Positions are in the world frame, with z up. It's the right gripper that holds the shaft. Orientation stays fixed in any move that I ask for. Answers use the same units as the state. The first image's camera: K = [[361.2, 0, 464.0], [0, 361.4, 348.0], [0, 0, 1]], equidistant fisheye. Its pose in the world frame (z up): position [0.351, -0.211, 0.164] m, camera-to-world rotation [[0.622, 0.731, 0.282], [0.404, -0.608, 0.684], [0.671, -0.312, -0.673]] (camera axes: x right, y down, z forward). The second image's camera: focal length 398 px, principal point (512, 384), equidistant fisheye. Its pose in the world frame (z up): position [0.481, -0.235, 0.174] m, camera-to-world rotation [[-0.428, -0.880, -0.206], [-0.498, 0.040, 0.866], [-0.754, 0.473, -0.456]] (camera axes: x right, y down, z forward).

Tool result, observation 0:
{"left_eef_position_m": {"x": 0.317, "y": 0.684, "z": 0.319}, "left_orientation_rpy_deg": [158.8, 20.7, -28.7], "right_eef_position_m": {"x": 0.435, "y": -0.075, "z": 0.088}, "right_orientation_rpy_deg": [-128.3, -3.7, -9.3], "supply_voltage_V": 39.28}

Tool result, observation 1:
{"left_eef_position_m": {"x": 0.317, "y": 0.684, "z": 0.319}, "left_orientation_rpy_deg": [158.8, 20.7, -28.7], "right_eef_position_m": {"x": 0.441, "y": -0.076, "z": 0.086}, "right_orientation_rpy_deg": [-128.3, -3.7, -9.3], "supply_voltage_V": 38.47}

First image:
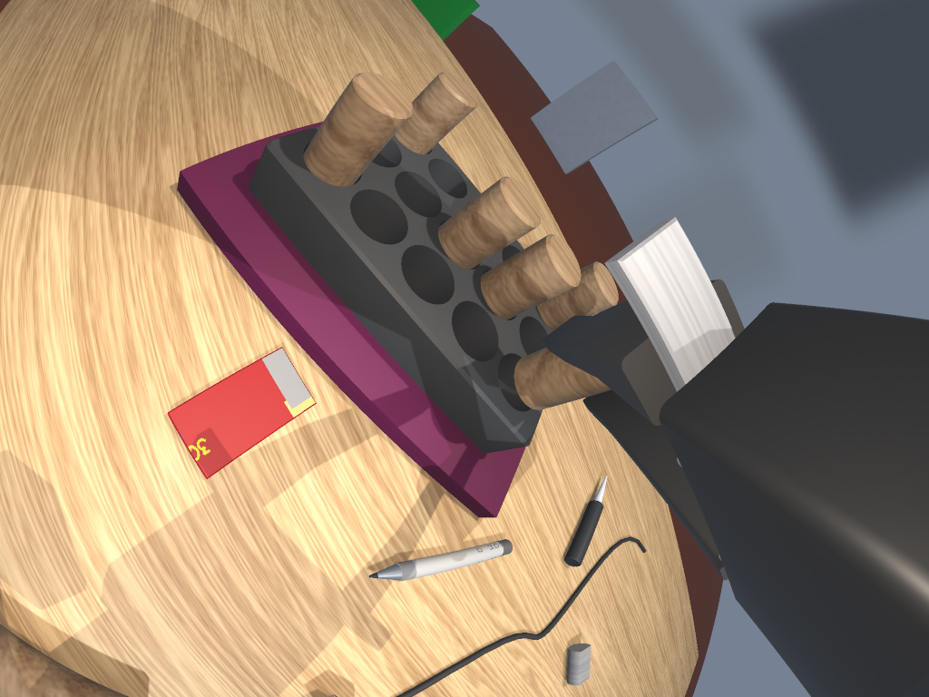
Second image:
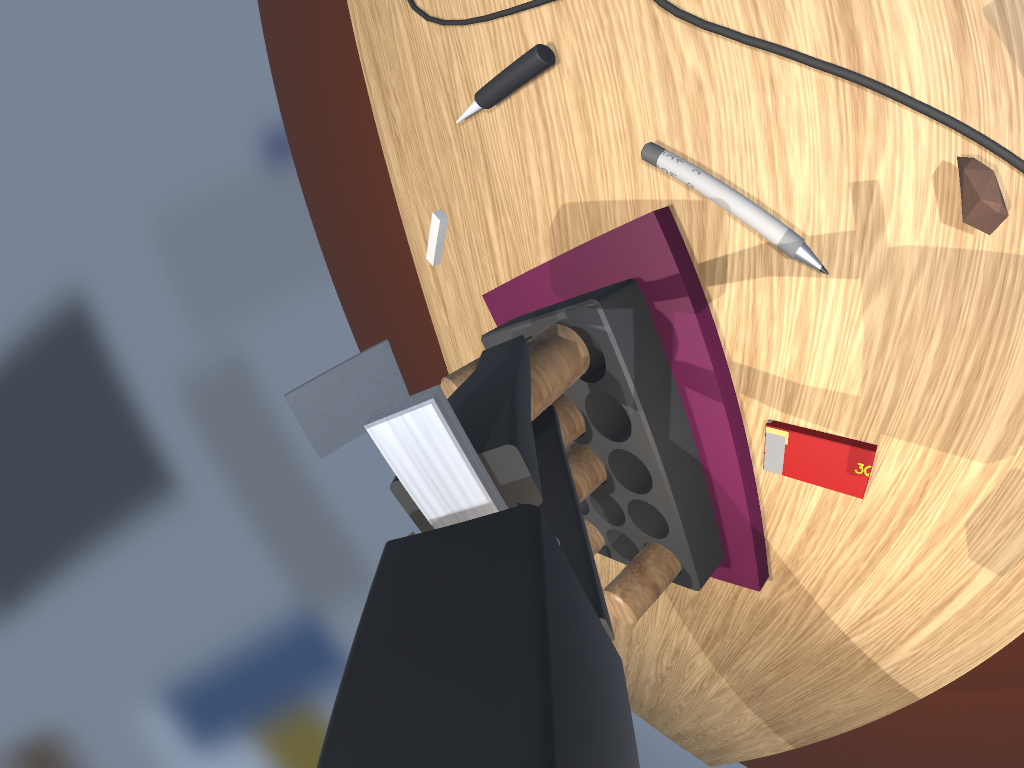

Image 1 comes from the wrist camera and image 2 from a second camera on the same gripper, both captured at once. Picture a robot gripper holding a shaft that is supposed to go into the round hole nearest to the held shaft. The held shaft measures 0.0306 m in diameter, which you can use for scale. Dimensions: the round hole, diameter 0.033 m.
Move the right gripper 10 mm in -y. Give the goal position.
{"x": 0.441, "y": -0.086, "z": 0.086}

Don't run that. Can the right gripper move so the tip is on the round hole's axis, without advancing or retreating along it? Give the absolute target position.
{"x": 0.435, "y": -0.080, "z": 0.086}
